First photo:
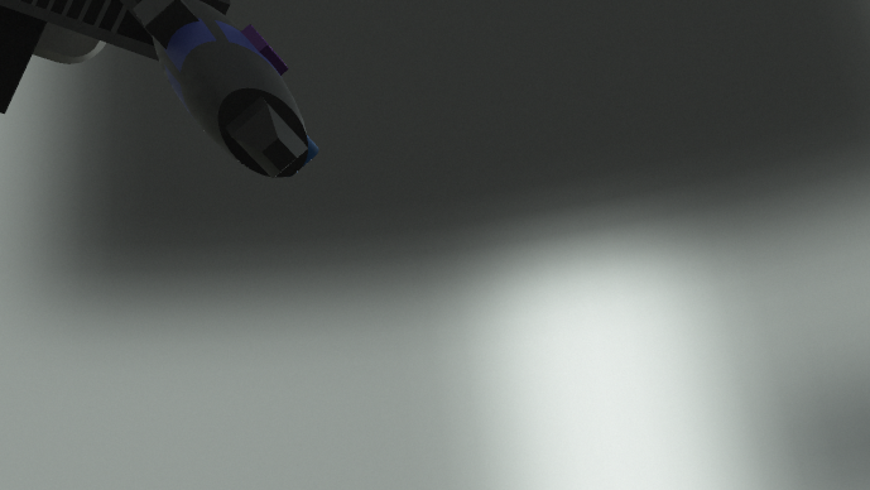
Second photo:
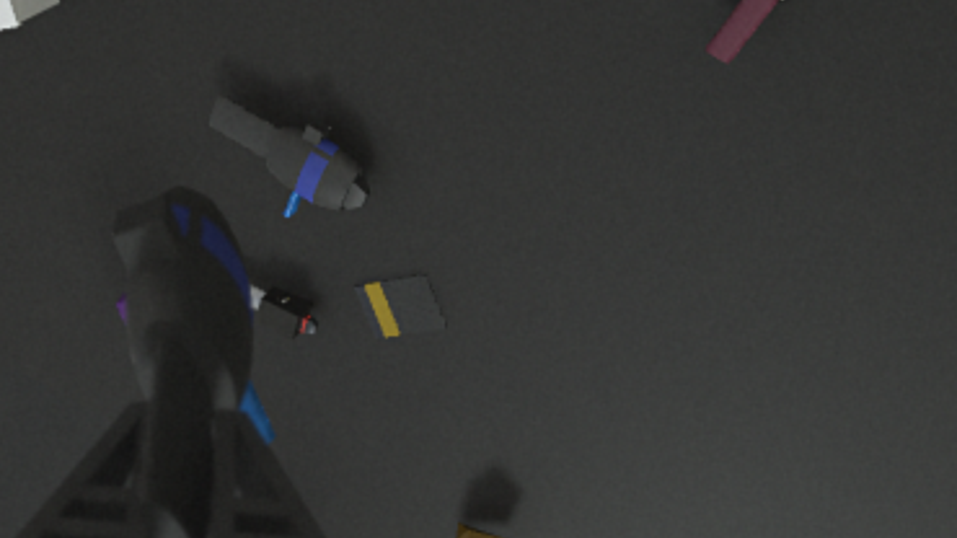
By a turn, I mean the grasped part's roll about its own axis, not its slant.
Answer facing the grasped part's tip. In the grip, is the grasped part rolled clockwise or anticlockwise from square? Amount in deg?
Clockwise, 25 degrees
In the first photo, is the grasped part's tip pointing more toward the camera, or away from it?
Toward
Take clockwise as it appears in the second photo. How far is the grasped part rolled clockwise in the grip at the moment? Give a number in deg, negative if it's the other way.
-25
